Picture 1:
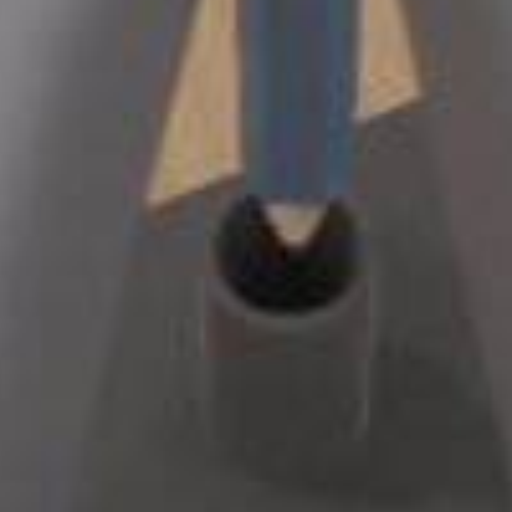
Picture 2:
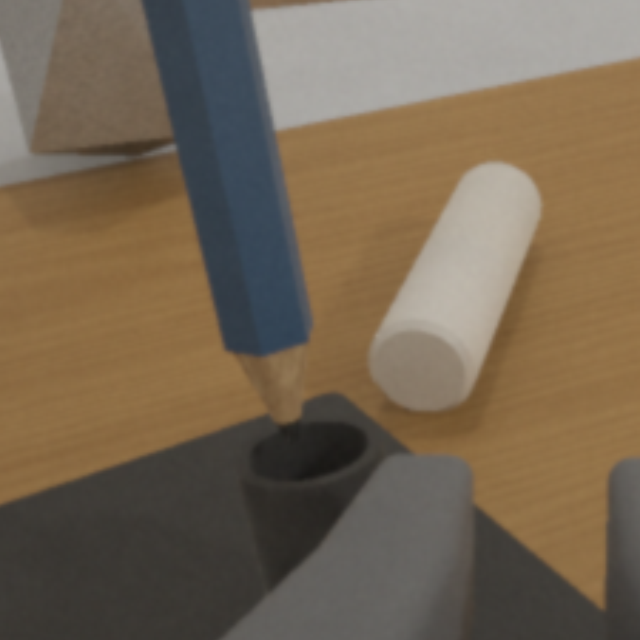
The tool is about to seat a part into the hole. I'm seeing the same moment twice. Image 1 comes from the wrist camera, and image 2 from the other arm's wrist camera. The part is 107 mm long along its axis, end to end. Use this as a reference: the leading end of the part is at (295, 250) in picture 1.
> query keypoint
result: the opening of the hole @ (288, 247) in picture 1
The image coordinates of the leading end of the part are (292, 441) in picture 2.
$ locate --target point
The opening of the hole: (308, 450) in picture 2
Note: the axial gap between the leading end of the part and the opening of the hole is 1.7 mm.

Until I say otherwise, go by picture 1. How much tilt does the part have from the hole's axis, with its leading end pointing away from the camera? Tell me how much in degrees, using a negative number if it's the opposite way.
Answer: -0.2

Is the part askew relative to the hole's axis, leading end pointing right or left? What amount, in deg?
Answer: 0.1° left

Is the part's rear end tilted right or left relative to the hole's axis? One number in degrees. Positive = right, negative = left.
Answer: 0.1

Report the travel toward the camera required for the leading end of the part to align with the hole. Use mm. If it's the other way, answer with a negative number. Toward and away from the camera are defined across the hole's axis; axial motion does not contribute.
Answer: -1.4
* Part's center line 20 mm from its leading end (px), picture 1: (297, 106)
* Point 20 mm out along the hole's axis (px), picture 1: (289, 106)
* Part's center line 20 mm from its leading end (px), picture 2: (255, 272)
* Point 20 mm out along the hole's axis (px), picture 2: (272, 283)
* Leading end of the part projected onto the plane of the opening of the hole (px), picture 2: (295, 454)
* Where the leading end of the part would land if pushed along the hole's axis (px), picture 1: (294, 261)

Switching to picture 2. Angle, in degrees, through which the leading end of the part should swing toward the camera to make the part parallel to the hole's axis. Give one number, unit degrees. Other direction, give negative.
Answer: 0.1
